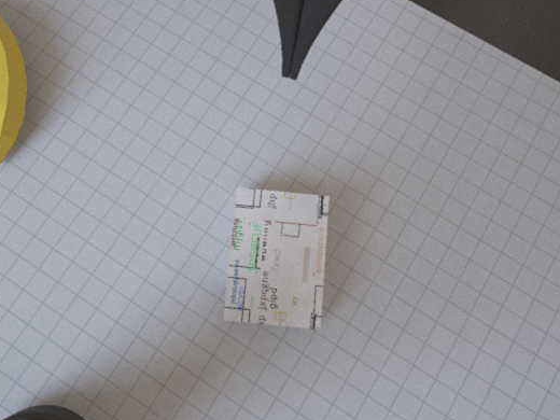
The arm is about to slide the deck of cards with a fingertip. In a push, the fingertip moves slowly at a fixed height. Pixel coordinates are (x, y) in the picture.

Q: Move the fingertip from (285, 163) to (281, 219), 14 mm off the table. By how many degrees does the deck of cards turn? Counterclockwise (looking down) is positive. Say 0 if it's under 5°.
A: 0
